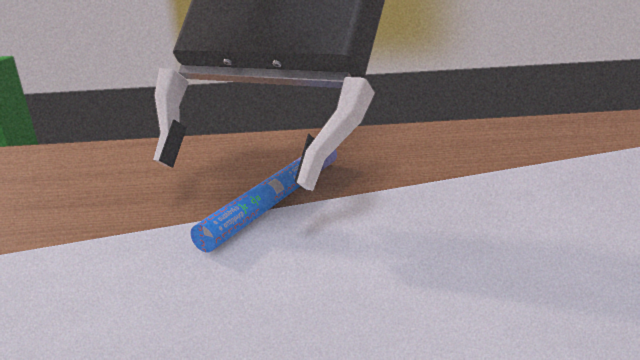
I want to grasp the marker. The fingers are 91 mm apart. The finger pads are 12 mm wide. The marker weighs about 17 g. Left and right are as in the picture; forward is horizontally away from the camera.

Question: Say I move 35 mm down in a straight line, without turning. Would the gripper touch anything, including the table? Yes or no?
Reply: Yes
